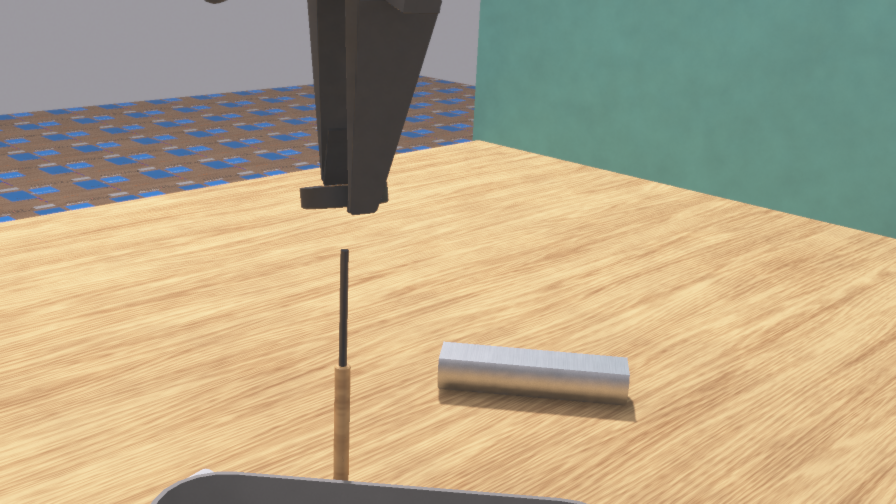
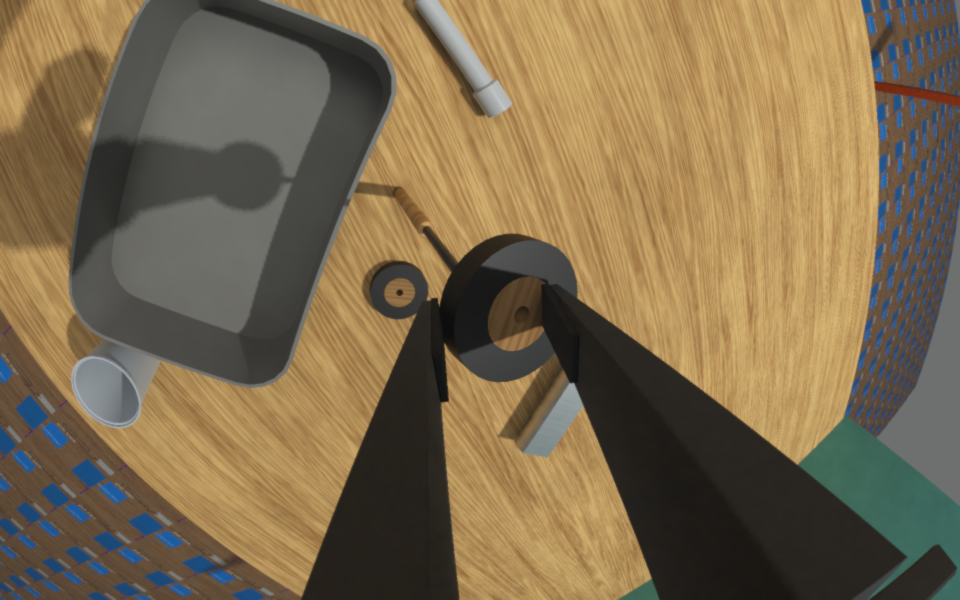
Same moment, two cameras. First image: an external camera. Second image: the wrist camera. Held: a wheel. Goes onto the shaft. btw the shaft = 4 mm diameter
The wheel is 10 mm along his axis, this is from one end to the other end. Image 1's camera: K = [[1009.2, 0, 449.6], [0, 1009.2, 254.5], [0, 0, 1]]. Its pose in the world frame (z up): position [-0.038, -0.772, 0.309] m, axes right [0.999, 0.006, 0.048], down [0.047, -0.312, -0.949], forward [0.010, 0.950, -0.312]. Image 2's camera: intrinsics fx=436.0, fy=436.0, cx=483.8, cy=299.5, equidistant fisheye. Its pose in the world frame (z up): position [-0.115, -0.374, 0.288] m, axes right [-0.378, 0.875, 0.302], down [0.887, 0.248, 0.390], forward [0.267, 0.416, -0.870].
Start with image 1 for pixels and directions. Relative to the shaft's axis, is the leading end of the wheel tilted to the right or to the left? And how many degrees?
6° right

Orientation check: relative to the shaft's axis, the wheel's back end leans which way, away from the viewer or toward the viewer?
away

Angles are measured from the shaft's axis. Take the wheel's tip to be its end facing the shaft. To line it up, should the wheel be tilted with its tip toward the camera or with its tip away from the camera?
Tilt it 13° with its tip away from the camera.

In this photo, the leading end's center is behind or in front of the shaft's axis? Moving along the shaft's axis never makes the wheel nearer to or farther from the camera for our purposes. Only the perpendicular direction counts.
behind

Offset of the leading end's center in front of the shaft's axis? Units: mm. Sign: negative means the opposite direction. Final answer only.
-7
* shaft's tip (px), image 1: (344, 250)
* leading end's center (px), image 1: (345, 205)
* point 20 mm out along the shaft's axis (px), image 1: (345, 208)
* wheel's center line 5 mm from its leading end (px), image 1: (344, 194)
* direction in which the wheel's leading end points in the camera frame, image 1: [0.07, 0.99, 0.11]
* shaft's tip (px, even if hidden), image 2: (460, 275)
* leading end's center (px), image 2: (502, 303)
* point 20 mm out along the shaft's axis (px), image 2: (478, 299)
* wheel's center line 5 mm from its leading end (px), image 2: (512, 309)
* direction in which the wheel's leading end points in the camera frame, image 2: [-0.52, -0.32, 0.79]
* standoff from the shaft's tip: 20 mm
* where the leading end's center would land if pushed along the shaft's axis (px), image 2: (481, 279)
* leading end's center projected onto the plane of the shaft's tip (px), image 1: (344, 245)

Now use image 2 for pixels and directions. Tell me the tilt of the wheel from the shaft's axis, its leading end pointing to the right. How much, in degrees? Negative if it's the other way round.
-14

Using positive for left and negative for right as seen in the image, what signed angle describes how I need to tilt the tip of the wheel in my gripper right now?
-14°

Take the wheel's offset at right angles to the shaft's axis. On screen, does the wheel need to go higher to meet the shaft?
Yes

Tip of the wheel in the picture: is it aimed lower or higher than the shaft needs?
lower
